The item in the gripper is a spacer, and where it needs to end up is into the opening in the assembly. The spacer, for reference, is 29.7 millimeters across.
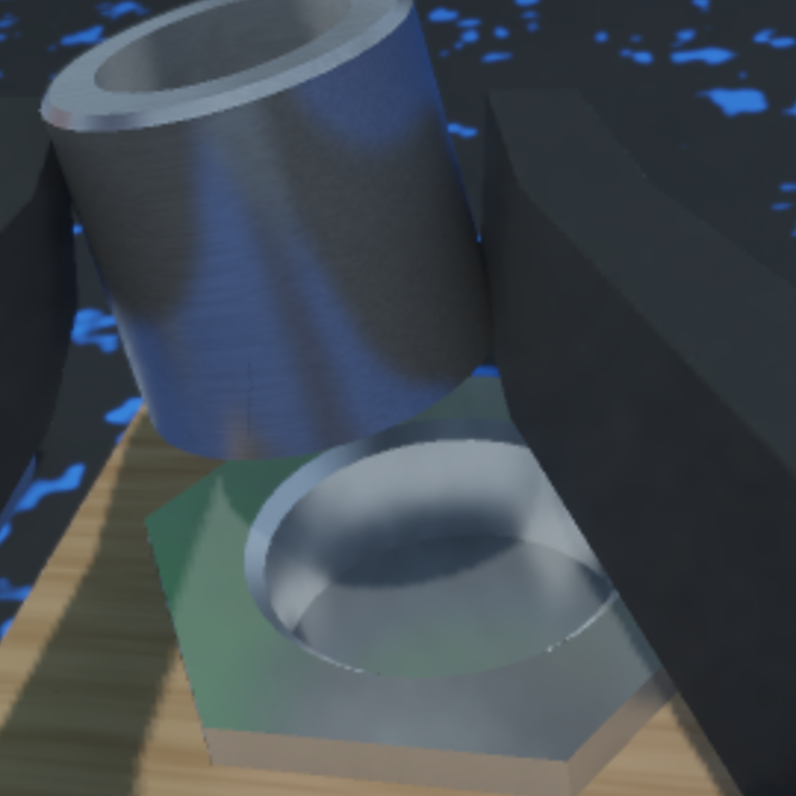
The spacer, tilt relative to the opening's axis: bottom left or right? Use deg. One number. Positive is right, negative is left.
7
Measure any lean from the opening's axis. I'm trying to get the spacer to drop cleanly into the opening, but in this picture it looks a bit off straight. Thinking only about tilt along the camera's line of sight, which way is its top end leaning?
Away from the camera
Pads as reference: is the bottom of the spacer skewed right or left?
right
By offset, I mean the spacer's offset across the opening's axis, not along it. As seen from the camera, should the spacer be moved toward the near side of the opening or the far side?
far
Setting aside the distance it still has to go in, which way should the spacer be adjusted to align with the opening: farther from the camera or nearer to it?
Farther
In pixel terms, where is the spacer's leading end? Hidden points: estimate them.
[321, 356]
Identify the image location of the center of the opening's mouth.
[439, 534]
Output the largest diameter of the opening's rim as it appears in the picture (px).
364
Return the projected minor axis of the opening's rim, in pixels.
232
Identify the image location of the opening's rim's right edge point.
[619, 505]
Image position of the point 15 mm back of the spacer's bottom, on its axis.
[269, 191]
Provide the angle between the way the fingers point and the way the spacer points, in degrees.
93
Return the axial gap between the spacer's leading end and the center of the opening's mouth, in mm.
21.0
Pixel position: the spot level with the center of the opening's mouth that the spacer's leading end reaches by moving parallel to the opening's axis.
[358, 561]
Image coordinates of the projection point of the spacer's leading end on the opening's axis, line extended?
[407, 329]
